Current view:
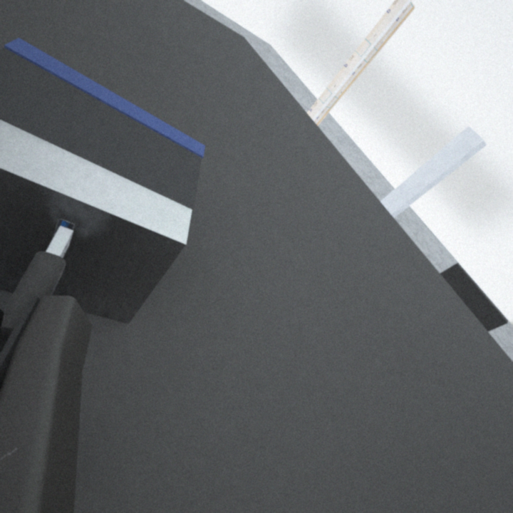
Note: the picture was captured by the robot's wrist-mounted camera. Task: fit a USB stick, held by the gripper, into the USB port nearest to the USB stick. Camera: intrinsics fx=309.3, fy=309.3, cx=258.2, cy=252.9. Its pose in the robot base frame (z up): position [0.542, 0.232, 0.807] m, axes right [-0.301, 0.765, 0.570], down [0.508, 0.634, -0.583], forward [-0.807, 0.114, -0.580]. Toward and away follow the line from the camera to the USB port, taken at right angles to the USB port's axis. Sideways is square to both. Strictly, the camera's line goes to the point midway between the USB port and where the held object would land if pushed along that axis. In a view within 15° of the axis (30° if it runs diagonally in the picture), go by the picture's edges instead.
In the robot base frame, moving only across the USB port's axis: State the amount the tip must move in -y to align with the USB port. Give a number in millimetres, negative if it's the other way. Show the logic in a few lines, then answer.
Move right ≈ -1.0 mm, along [-0.41, 0.90, -0.11]
Move away from the camera ≈ 3.1 mm, along [0.05, -0.10, -0.99]
y: -1.0 × 0.9 + 3.1 × -0.1 = -1.2 mm
=> 1.2

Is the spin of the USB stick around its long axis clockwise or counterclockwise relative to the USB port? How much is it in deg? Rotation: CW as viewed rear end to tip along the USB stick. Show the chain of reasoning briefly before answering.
Across its tip, its midline runs from (58, 233) to (71, 238)
Matched to the USB port, that would run from (58, 233) to (71, 238)
So it's rolled about 0°
=> 0°

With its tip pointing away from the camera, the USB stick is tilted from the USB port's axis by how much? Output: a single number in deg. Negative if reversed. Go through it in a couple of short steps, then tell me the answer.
Tip at (64, 235)
20 mm back along its center line: (40, 282)
If it were straight, that would be at (40, 277)
The difference has a component of 5.7 px away from the camera
At about 1.72 px/mm, that's 5.7 / 1.72 = 3.3 mm
Its rear end leans asin(3.3 / 20) = 9° that way, so its tip points toward the camera
=> -9

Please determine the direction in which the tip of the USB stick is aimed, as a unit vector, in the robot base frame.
[-0.90, -0.41, 0.17]

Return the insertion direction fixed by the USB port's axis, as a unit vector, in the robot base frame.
[-0.91, -0.41, 0.00]

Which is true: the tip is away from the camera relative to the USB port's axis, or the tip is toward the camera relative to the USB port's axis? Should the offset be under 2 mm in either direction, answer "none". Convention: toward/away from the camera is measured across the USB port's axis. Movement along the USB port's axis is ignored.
toward

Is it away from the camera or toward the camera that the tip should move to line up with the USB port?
away

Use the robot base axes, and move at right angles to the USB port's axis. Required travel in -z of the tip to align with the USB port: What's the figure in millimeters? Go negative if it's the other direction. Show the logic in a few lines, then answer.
Move right ≈ -1.0 mm, along [-0.41, 0.90, -0.11]
Move away from the camera ≈ 3.1 mm, along [0.05, -0.10, -0.99]
z: -1.0 × -0.11 + 3.1 × -0.99 = -3.0 mm
=> 3.0

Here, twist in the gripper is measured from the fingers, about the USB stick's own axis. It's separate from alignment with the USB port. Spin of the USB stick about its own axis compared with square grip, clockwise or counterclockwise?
clockwise

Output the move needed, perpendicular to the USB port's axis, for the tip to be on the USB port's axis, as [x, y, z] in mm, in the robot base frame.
[0.6, -1.2, -2.9]

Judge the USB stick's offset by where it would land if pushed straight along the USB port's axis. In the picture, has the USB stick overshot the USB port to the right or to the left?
It has overshot to the right.
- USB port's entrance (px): (63, 232)
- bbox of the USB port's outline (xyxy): [53, 218, 74, 244]
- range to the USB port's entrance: 14.1 cm
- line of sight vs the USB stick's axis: 60°
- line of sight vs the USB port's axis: 50°
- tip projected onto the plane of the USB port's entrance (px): (68, 228)
